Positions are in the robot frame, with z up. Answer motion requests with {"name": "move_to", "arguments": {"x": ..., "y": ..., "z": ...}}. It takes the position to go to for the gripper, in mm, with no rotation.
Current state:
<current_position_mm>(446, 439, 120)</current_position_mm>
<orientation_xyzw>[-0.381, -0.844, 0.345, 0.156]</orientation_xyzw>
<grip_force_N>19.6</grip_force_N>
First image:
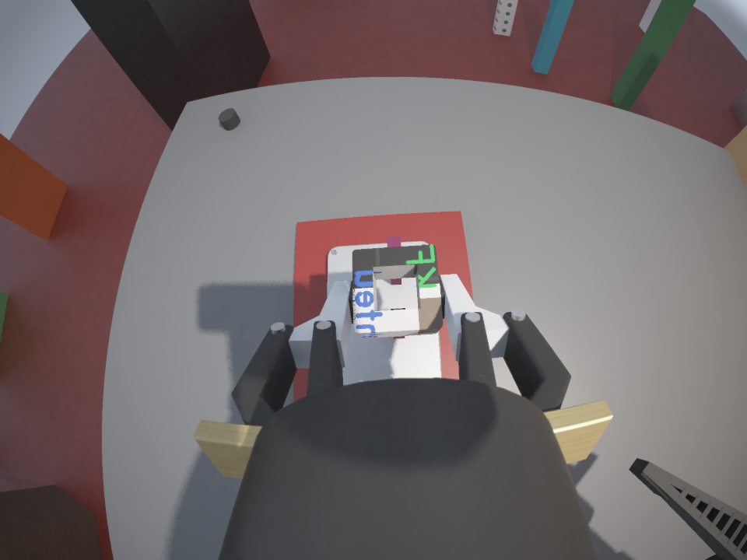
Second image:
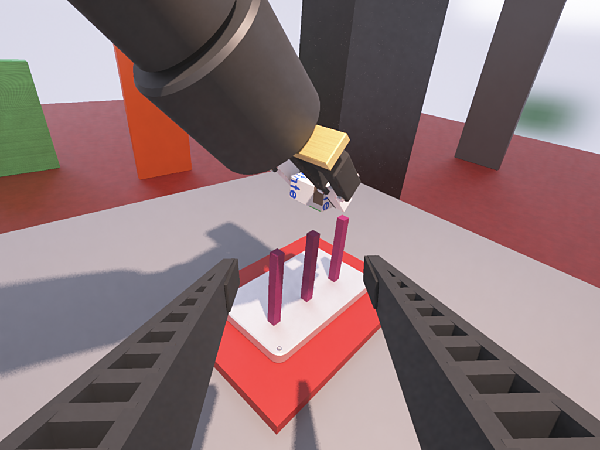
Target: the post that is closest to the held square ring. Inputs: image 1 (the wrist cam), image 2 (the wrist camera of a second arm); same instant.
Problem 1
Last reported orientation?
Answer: [-0.381, -0.844, 0.345, 0.156]
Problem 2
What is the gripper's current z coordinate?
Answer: 120 mm
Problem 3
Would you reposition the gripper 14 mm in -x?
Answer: {"name": "move_to", "arguments": {"x": 432, "y": 439, "z": 120}}
